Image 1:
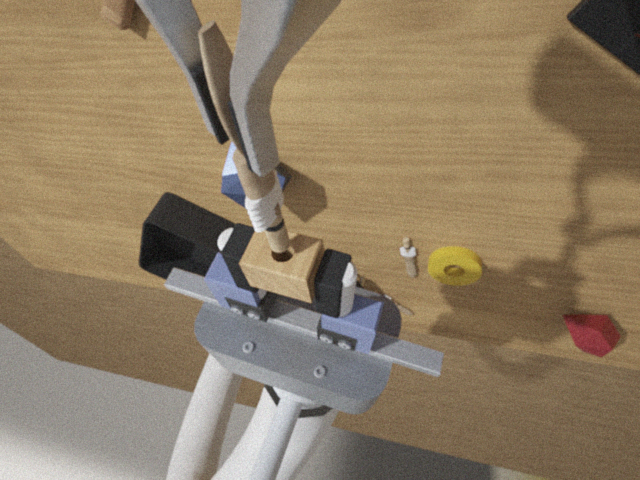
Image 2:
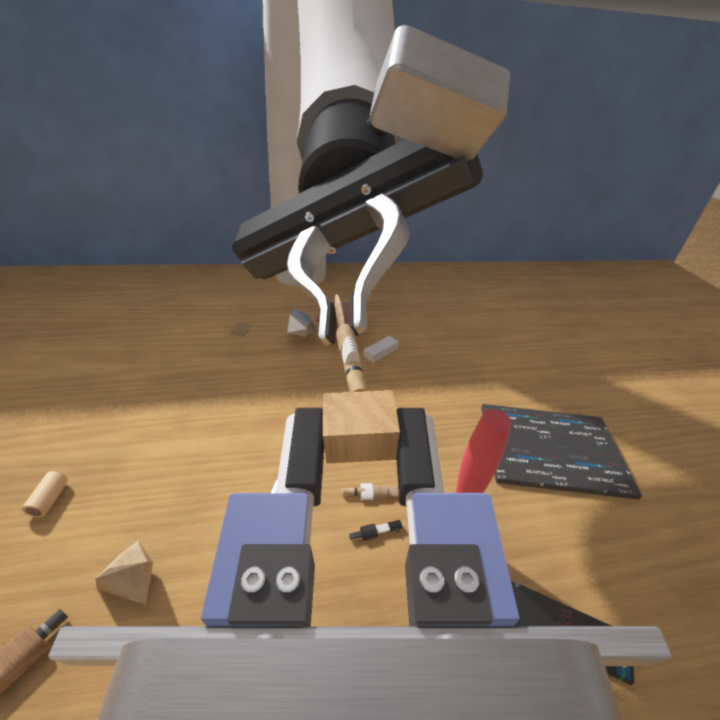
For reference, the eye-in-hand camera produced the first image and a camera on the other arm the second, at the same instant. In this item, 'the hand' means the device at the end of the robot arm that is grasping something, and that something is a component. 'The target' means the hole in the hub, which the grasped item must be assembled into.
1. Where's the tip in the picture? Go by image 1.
(280, 244)

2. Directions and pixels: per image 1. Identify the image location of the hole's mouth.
(282, 252)

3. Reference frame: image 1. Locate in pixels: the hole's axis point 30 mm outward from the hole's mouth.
(264, 192)

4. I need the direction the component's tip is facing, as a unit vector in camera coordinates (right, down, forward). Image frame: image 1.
[0.13, 0.62, 0.77]

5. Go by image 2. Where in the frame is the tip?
(359, 395)

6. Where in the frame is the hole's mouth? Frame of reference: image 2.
(360, 405)

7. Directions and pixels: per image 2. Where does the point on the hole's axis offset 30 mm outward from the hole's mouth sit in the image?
(355, 343)

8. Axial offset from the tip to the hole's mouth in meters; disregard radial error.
0.0044 m

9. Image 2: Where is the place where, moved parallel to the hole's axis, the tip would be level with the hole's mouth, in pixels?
(360, 405)

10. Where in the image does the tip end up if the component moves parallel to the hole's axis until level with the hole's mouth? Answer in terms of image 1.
(282, 251)

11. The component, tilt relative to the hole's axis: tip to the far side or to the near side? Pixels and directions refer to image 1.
Near side

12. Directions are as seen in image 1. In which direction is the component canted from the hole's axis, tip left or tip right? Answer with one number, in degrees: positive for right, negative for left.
+1

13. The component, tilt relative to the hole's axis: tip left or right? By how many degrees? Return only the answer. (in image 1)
Right, 1°

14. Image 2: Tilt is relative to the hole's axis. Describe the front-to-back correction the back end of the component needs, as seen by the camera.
Leaning toward the camera

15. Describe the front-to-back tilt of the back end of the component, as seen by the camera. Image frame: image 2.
Leaning away from the camera
